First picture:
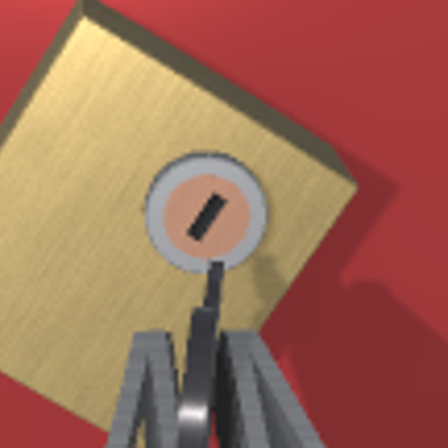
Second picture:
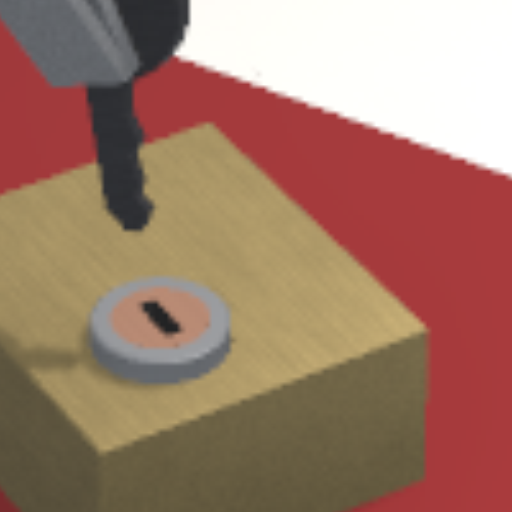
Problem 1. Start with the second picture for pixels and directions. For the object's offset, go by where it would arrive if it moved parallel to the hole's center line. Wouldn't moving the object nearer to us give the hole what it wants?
Yes
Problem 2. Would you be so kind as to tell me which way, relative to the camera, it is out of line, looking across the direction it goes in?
Away from the camera
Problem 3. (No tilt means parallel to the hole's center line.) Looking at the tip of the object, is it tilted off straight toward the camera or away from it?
Toward
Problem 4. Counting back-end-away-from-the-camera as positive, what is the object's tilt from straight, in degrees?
14 degrees
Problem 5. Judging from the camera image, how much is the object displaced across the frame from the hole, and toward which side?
3.0 mm toward the left
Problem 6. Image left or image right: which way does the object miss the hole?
Image left
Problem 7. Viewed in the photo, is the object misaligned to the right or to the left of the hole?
Left
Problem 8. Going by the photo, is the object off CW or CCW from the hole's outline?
It's off 31° CCW.
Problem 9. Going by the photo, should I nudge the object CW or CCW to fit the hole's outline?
Nudge it 31° CW.
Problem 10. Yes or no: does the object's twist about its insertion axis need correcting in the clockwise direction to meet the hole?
Yes
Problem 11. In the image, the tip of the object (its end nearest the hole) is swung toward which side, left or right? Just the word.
right
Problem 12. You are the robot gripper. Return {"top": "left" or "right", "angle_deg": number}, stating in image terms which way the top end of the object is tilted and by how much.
{"top": "left", "angle_deg": 8}
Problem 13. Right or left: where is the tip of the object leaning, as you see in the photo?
right
